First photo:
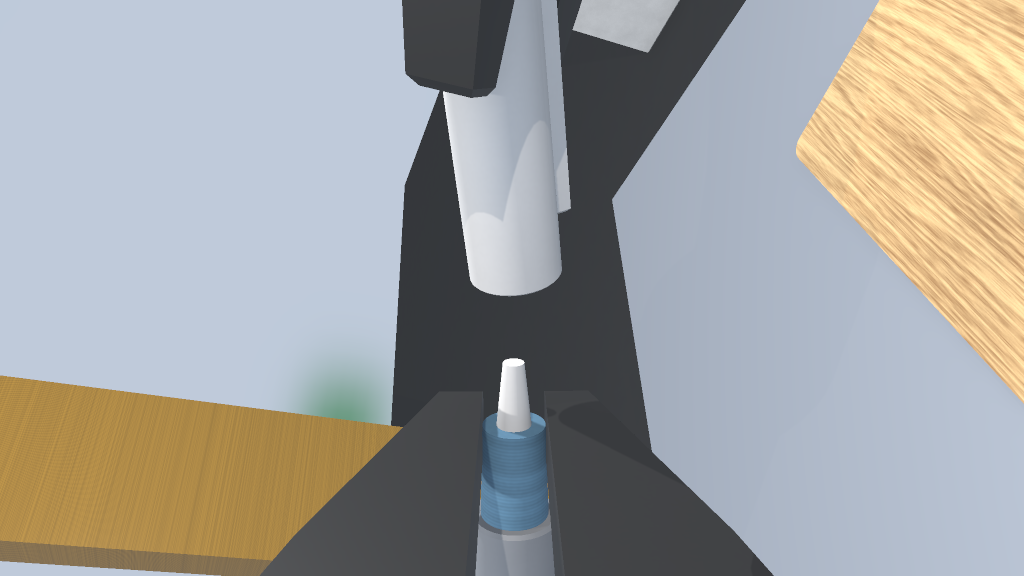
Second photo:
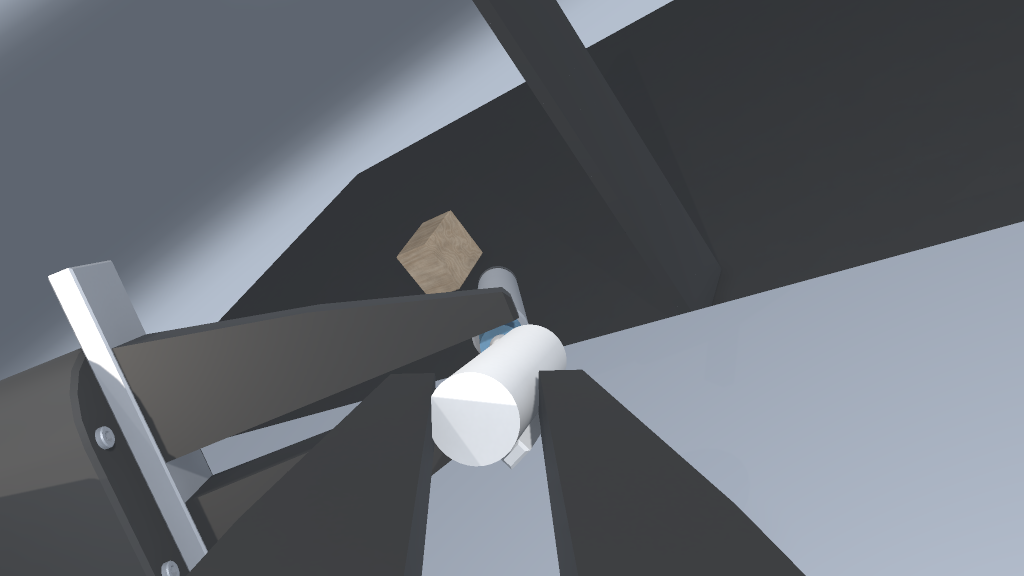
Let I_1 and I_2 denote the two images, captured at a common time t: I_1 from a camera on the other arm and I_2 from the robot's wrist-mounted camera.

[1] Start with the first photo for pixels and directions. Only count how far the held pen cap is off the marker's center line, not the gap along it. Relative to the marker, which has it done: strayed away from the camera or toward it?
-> away
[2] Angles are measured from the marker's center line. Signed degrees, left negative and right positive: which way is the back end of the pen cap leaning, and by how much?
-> -5.3°
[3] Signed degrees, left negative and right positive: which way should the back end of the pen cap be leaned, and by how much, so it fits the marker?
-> +5.3°
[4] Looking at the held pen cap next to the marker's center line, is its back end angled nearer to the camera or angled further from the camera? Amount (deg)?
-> 13.6° nearer
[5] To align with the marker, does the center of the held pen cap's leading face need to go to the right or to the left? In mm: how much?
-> 0 mm
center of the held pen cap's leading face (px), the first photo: (515, 273)
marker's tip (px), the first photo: (513, 362)
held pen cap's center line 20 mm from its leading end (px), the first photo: (503, 157)
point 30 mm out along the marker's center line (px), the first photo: (512, 175)
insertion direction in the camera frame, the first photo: [0.01, 0.96, 0.29]
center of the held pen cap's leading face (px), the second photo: (531, 359)
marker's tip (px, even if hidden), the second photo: (502, 355)
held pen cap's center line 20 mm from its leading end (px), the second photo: (509, 381)
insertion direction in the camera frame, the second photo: [-0.03, -0.12, 0.99]
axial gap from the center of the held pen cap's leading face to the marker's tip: 13 mm
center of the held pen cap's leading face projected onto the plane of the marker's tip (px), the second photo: (528, 347)
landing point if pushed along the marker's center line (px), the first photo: (516, 348)
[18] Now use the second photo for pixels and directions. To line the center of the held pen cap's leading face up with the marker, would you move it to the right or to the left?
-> left
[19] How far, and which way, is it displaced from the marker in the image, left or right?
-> 6 mm right
